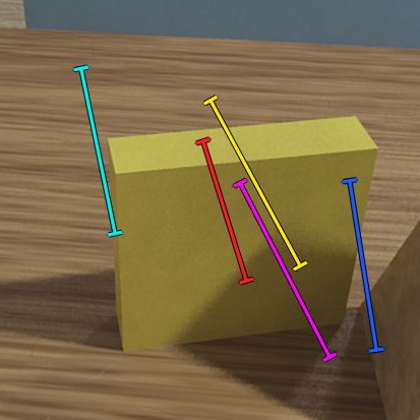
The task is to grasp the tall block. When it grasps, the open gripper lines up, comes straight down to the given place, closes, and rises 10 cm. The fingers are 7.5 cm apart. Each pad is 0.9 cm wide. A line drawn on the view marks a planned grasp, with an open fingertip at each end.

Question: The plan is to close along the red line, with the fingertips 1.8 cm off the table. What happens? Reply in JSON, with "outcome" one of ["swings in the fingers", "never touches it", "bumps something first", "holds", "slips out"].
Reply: {"outcome": "bumps something first"}
